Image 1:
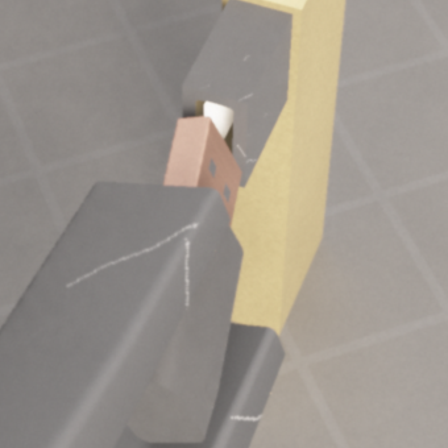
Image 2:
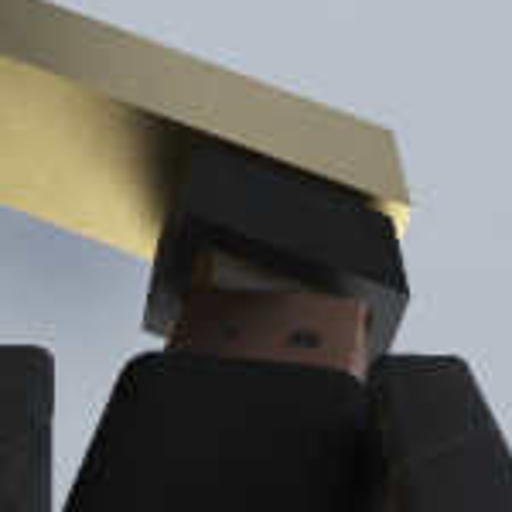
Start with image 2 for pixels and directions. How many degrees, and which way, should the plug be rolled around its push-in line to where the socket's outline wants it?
19° clockwise.
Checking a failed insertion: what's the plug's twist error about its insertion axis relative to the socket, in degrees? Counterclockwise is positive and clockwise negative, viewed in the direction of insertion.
19°
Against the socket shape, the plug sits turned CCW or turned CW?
CCW
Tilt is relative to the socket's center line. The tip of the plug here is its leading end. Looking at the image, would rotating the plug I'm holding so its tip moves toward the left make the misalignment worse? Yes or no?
No
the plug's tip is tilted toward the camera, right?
yes
